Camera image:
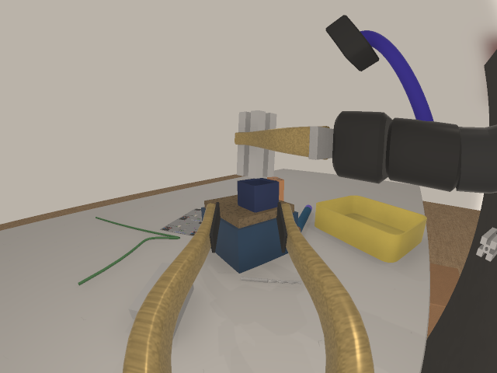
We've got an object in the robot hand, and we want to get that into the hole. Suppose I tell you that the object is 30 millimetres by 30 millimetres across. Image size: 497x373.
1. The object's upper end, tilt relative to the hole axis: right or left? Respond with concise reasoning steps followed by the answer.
Tip at [255, 175]
50 mm back along its center line: [257, 131]
If it were straight, that would be at [254, 131]
The difference has a component of 2.6 px right
At about 0.89 px/mm, that's 2.6 / 0.89 = 2.9 mm
Its upper end leans asin(2.9 / 50) = 3° that way, so its tip points left
So: right
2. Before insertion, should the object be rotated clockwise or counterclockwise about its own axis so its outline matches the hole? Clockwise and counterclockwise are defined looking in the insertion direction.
clockwise
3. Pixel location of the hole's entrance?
[257, 181]
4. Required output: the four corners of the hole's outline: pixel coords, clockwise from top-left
[240, 181], [260, 178], [276, 181], [255, 185]
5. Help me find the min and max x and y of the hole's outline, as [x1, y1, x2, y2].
[240, 178, 276, 185]
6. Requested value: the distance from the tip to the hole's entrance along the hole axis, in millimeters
8.9 mm
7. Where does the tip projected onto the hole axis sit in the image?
[257, 174]
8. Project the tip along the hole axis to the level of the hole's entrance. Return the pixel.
[255, 183]
